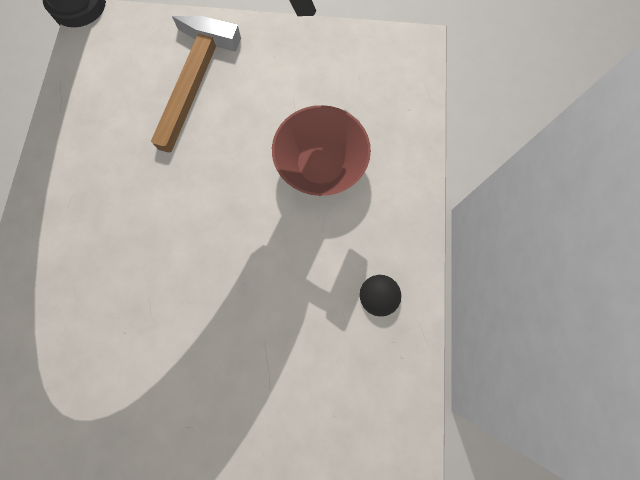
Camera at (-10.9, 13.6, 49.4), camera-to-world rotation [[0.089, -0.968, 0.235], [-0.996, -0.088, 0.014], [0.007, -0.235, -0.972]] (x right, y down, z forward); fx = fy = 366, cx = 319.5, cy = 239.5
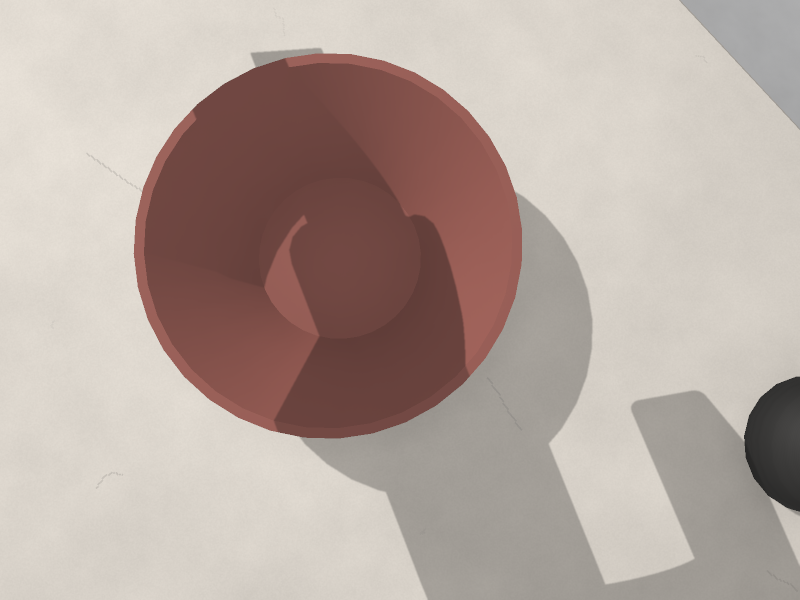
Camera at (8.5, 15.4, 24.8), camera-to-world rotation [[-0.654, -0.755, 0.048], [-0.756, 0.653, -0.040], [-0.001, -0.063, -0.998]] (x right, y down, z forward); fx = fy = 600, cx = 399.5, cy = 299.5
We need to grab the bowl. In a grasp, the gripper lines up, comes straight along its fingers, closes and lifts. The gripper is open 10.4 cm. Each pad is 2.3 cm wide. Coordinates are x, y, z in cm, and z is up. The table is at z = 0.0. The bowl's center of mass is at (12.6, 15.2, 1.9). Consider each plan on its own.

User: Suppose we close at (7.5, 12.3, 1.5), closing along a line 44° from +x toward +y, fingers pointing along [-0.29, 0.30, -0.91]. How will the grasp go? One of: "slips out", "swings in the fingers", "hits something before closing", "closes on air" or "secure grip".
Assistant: swings in the fingers

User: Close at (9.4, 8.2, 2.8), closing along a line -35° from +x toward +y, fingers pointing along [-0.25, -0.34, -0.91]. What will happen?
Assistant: A finger hits the bowl on the way in.
